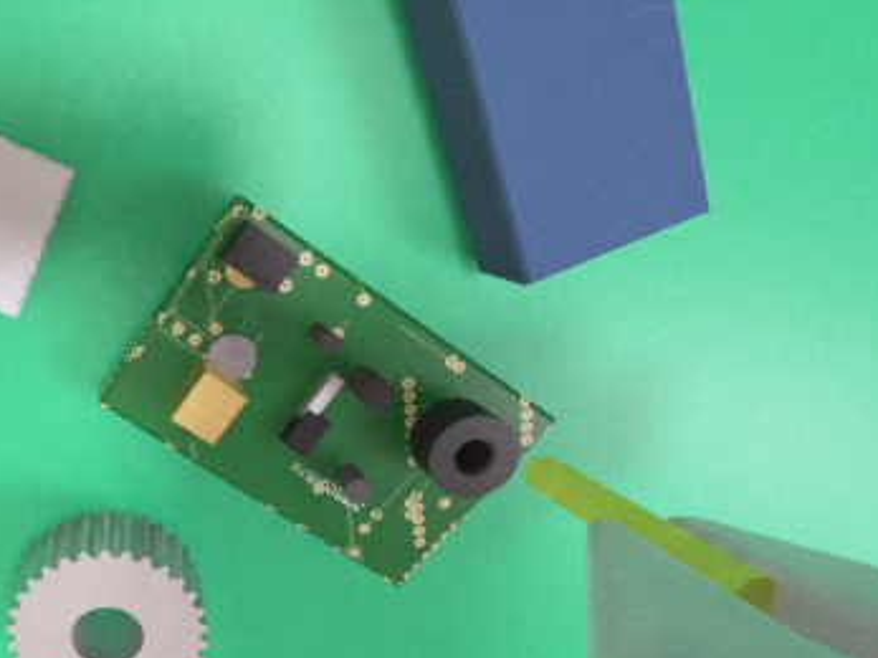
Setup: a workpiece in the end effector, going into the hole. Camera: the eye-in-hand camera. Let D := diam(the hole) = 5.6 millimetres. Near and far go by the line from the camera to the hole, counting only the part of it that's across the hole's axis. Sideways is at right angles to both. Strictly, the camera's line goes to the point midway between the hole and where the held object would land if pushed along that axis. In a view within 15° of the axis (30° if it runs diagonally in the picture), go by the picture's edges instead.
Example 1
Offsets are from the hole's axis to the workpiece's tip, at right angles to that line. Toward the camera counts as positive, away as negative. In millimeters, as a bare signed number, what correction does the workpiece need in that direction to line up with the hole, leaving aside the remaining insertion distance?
0.9

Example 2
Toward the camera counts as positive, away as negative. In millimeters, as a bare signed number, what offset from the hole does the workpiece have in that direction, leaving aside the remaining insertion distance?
-0.9

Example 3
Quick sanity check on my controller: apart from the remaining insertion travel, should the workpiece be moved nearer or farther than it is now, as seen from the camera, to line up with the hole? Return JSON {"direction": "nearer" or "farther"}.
{"direction": "nearer"}

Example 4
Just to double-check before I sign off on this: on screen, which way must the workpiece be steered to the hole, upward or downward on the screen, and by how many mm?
Downward, 4.4 mm

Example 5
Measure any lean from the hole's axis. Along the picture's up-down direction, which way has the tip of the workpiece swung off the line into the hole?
Downward

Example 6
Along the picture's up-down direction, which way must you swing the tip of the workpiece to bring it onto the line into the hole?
Upward

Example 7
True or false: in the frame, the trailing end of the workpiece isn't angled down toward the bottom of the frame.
True

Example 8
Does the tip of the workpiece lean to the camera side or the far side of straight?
It leans to the camera side, by 6°.

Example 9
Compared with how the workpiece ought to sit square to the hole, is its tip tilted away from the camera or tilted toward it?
Toward it

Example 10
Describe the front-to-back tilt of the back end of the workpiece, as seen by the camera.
Leaning away from the camera
